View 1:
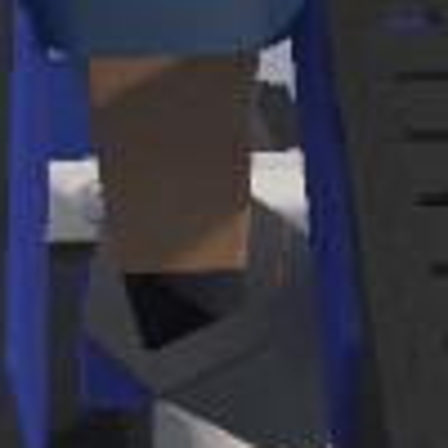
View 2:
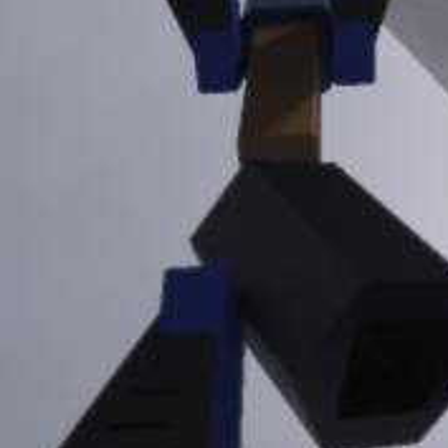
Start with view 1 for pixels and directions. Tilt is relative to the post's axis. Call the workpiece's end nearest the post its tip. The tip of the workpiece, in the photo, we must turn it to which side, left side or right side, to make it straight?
right
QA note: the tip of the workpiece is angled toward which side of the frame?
Left
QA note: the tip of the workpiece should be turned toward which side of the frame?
Right
